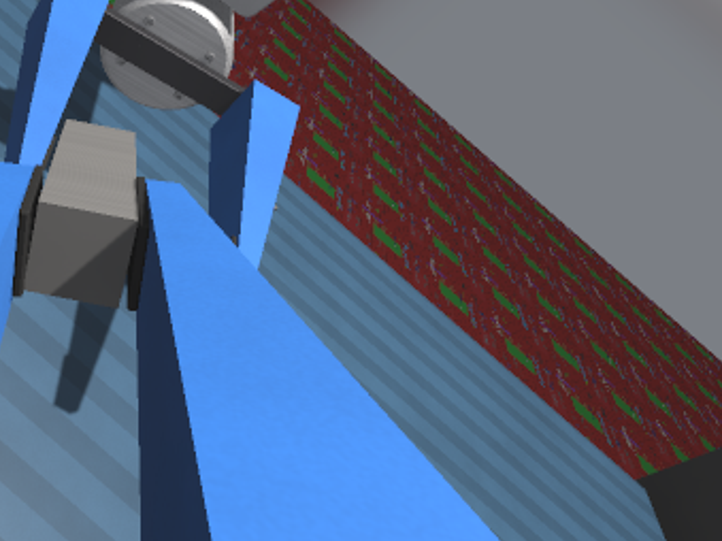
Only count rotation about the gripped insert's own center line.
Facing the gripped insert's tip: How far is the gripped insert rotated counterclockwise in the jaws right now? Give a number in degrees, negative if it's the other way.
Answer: +4
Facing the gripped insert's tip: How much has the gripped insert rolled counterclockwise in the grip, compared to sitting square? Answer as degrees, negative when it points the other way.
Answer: +4
